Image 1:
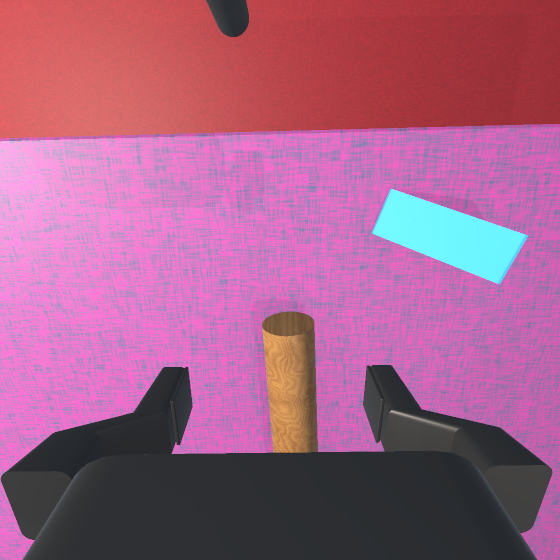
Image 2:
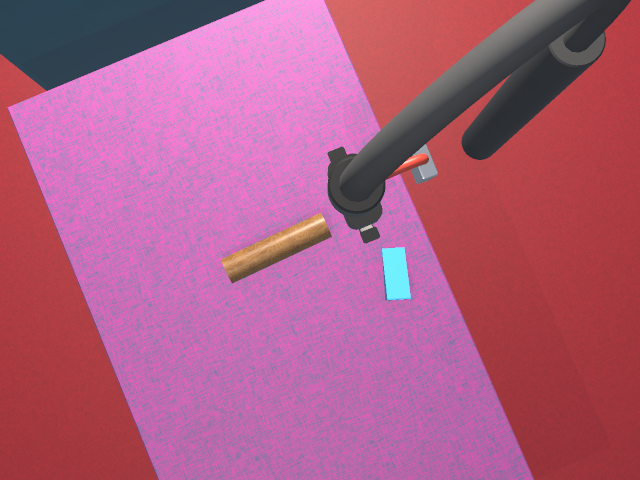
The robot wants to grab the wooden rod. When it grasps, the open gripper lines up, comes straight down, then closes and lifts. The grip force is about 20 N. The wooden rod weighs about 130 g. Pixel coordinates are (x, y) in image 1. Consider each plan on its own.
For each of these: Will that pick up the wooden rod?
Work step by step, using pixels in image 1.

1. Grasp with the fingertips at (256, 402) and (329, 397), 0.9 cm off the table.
Way in: clear.
The fingers overlap it by 3.2 cm from their tips.
Width at the pads: 4.0 cm
Once gripped, the pads press on it head-on.
Weight: about 130 g
Center of mass: (293, 409), 0.0 cm horizontally from the middle of where it's gripped
The pads can hold that.
Answer: Yes

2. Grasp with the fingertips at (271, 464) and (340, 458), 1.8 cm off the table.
Way in: clear.
The fingers overlap it by 2.3 cm from their tips.
Width at the pads: 4.0 cm
Once gripped, the pads press on it head-on.
Weight: about 130 g
Center of mass: (293, 409), 6.4 cm horizontally from the middle of where it's gripped
The pads can hold that.
Answer: Yes

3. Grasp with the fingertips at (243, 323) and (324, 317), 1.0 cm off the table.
Way in: clear.
The fingers overlap it by 3.0 cm from their tips.
Width at the pads: 4.0 cm
Once gripped, the pads press on it head-on.
Weight: about 130 g
Center of mass: (293, 409), 8.0 cm horizontally from the middle of where it's gripped
The pads can hold that.
Answer: Yes
